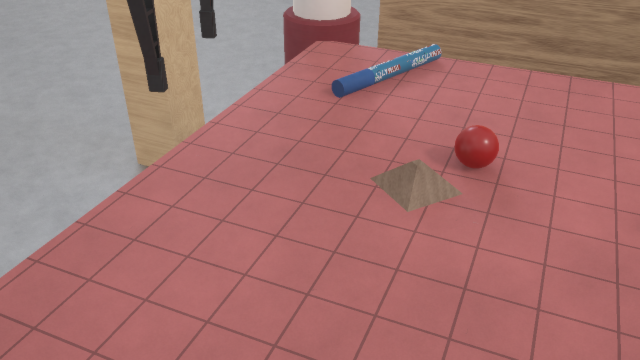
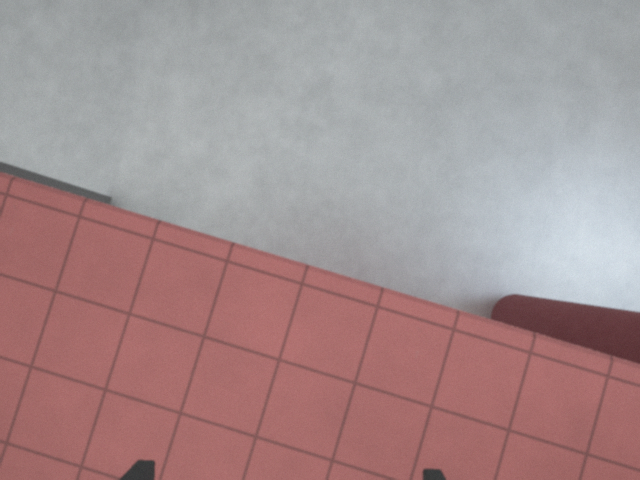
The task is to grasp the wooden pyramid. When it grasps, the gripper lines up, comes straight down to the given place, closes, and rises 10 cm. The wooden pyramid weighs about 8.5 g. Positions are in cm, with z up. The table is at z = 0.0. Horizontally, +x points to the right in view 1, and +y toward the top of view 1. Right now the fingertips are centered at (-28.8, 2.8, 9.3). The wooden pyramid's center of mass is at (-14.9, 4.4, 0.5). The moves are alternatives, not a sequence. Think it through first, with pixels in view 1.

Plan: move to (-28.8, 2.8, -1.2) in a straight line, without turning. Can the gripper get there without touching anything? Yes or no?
Path of the gripper's tip: (186, 60) to (206, 212)
Height above the table: 9.3 cm to -1.2 cm
After 9.4 cm, a finger hits the table at (228, 165).
Answer: No

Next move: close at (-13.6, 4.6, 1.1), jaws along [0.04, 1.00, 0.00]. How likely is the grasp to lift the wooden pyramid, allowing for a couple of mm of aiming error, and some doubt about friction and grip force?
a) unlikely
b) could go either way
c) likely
Open fingertips: (445, 205) and (429, 143)
Their height above the table: 1.1 cm
Way in: clear.
The fingers overlap it by 0.3 cm from their tips.
They meet a corner or a slope.
That's too steep for friction to hold.
Answer: a
